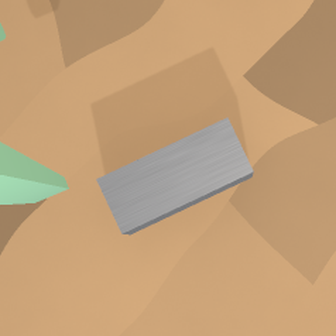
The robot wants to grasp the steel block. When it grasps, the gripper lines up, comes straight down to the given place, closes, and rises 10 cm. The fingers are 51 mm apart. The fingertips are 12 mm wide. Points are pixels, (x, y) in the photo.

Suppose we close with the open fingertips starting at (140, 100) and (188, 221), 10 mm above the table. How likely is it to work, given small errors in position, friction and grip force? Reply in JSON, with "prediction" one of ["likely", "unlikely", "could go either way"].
{"prediction": "likely"}
